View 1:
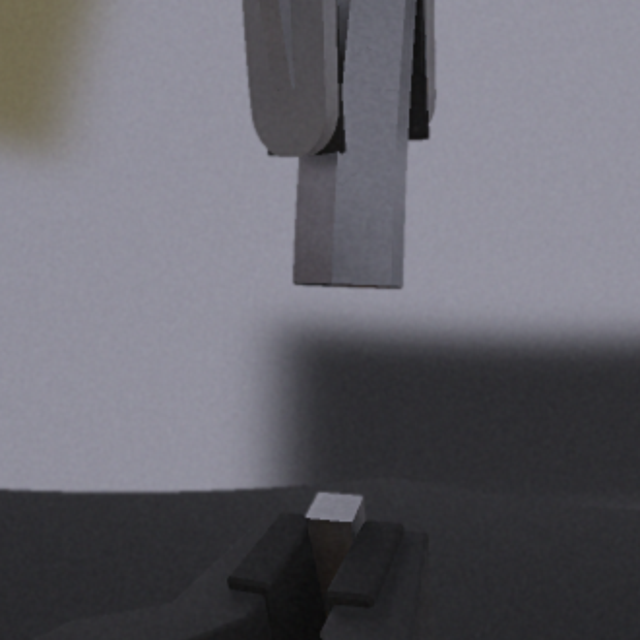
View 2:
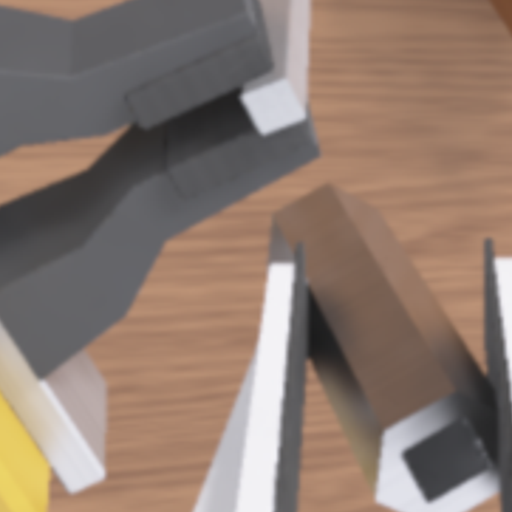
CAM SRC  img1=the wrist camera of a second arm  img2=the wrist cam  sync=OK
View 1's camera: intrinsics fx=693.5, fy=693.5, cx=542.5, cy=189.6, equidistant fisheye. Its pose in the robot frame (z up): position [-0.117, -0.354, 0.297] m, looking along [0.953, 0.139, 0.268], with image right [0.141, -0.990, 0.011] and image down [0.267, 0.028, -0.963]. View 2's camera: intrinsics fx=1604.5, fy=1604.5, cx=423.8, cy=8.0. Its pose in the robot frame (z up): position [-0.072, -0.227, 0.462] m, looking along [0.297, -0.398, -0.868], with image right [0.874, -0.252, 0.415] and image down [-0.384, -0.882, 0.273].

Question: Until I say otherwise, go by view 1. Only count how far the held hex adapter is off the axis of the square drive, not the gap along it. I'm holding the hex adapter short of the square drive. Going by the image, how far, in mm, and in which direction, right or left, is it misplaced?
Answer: 4.8 mm, right
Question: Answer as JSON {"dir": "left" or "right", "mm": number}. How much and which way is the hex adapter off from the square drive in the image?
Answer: {"dir": "right", "mm": 4.8}
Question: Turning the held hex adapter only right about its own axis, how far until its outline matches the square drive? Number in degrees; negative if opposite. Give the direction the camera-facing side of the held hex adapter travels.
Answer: 0
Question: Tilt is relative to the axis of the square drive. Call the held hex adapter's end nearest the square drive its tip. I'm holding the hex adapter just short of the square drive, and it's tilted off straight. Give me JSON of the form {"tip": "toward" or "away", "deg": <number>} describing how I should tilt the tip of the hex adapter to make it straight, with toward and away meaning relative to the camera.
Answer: {"tip": "away", "deg": 16}
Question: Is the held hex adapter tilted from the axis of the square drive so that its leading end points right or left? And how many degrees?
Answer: left, 6 deg
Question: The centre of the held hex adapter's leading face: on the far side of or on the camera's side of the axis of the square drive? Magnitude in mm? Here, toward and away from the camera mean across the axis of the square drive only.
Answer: far side, 4.3 mm
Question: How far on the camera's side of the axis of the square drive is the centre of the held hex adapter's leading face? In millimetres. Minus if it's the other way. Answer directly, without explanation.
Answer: -4.3
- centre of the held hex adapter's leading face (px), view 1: x=349, y=287
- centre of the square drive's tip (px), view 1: x=334, y=506
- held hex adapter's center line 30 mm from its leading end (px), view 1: x=361, y=53
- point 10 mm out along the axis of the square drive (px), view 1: x=325, y=440
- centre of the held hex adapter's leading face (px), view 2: x=321, y=238
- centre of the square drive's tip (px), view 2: x=274, y=106
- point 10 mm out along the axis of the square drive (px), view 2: x=271, y=147
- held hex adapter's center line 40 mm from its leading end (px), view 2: x=434, y=440
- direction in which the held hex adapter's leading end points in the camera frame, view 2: [-0.31, -0.33, 0.89]
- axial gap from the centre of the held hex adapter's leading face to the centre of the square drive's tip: 28.5 mm
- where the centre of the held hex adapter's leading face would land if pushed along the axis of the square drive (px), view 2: x=324, y=111
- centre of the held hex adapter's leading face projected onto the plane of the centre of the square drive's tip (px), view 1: x=367, y=486
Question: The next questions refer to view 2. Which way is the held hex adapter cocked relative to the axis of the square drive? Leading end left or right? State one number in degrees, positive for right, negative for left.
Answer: -15
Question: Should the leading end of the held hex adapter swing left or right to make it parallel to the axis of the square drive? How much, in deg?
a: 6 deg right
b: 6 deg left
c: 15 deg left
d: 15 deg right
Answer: d
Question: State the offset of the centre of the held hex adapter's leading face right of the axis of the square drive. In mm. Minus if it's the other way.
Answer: +6.4
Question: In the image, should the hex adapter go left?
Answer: Yes
